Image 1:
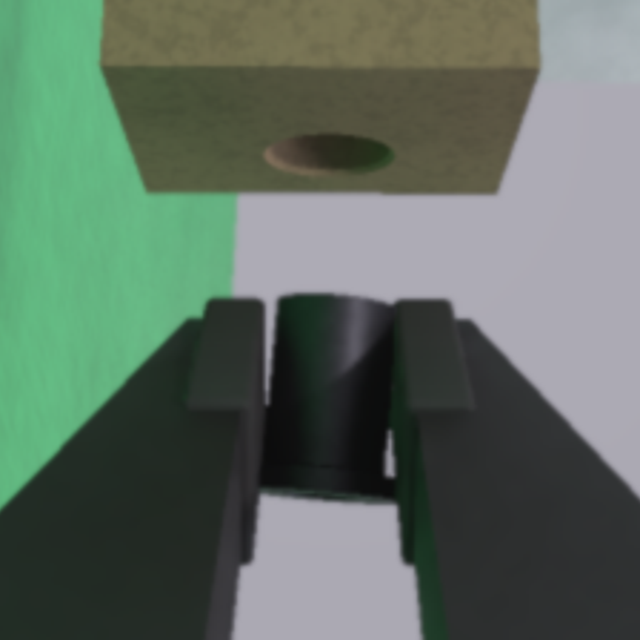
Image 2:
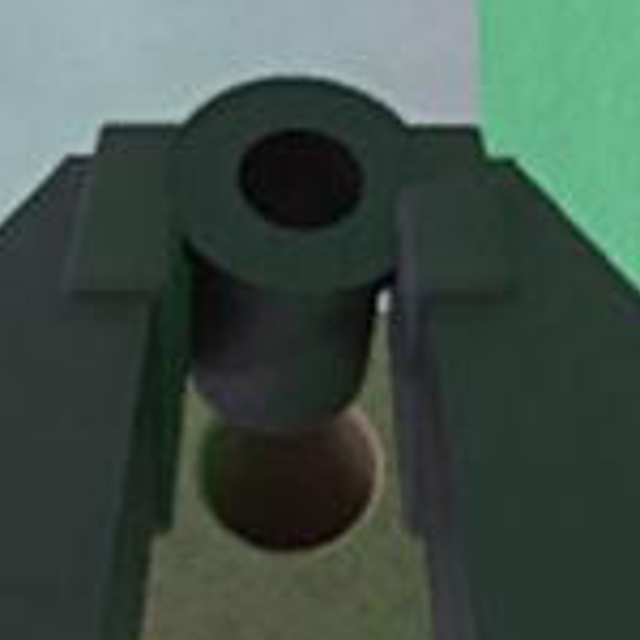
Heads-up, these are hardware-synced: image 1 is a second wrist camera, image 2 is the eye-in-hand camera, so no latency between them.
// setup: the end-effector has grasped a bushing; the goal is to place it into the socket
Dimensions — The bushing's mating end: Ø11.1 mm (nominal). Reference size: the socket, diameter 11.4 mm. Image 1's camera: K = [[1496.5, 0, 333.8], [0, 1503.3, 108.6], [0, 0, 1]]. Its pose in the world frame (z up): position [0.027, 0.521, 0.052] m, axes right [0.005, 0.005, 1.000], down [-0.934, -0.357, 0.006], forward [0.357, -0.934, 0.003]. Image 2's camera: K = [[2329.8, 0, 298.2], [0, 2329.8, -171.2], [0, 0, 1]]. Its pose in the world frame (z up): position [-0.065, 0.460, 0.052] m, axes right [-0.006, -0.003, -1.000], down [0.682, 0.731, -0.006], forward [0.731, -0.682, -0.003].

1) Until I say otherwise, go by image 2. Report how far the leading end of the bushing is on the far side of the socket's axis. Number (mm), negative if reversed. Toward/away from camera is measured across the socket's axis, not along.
-0.2

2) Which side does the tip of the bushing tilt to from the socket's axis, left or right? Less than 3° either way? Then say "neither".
left

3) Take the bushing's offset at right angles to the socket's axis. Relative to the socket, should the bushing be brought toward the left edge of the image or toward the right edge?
It should be brought toward the right edge.

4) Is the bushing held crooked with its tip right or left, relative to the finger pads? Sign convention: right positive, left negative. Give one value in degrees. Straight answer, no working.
-4

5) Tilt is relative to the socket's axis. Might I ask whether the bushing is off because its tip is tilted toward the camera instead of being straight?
Yes

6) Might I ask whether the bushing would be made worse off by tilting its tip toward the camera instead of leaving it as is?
Yes
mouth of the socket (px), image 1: [329, 156]
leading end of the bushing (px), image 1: [336, 304]
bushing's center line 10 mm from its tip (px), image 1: [327, 415]
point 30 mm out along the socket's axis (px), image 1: [327, 480]
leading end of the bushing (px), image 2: [277, 354]
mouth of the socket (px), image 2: [288, 467]
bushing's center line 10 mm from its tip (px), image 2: [290, 254]
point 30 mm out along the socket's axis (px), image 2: [290, 205]
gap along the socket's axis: 14.4 mm
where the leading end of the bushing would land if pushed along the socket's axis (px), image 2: [277, 469]
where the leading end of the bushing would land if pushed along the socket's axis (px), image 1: [337, 155]
